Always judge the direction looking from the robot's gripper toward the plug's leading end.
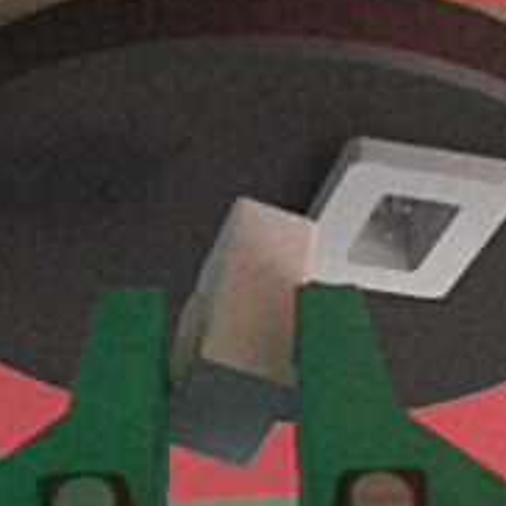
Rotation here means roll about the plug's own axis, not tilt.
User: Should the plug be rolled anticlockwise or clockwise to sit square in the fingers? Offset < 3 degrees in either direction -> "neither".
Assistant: Anticlockwise
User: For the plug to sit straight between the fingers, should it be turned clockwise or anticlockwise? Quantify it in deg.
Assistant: 16.6 degrees anticlockwise
